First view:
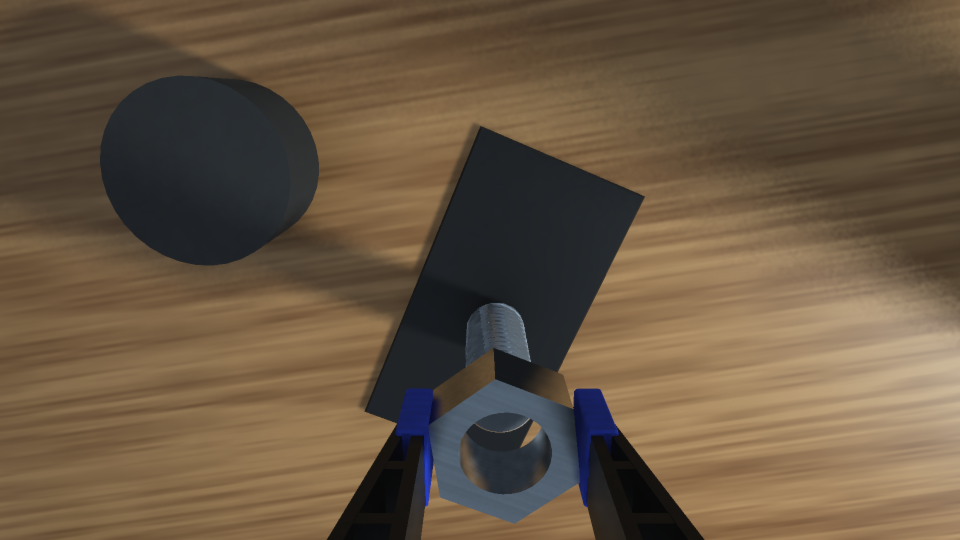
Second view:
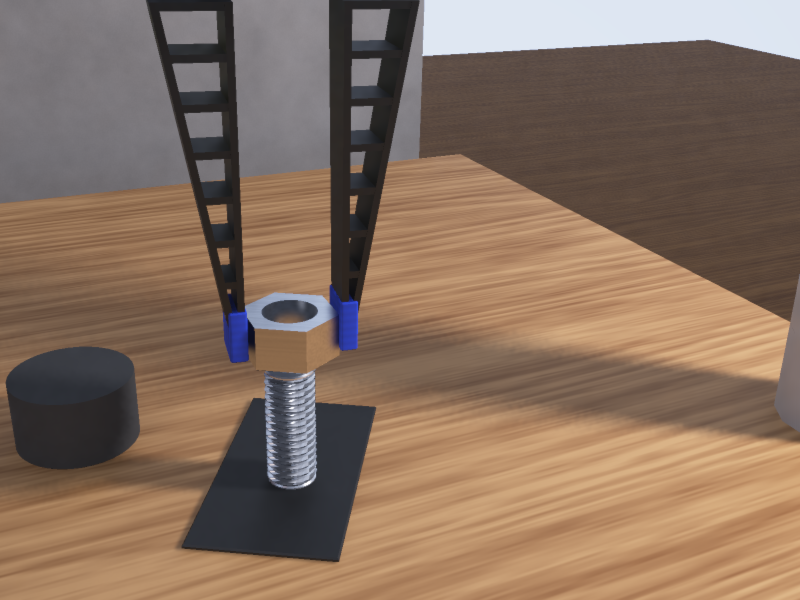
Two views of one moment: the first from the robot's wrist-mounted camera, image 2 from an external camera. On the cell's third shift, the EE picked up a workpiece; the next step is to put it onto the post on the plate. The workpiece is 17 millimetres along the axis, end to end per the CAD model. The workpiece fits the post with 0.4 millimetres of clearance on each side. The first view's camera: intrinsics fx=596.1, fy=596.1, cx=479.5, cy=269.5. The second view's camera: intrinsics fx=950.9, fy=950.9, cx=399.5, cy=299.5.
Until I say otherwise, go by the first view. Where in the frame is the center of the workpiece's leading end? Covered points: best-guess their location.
(502, 415)
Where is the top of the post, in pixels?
(500, 400)
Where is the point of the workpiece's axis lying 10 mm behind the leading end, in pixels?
(504, 437)
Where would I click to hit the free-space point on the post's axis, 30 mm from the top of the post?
(504, 470)
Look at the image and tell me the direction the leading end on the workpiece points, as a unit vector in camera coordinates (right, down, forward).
[0.00, -0.28, 0.96]
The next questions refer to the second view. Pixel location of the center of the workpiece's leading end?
(290, 352)
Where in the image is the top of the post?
(289, 365)
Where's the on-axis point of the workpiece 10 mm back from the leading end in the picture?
(290, 328)
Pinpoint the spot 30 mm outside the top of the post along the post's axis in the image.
(287, 293)
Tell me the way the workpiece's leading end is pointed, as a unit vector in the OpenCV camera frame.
[-0.03, 0.91, 0.41]
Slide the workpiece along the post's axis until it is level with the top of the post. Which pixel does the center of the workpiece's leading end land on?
(290, 366)
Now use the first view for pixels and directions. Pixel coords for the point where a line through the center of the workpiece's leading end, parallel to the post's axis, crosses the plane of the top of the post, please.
(501, 403)
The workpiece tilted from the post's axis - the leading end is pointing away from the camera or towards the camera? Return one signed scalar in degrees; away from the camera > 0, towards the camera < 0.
0
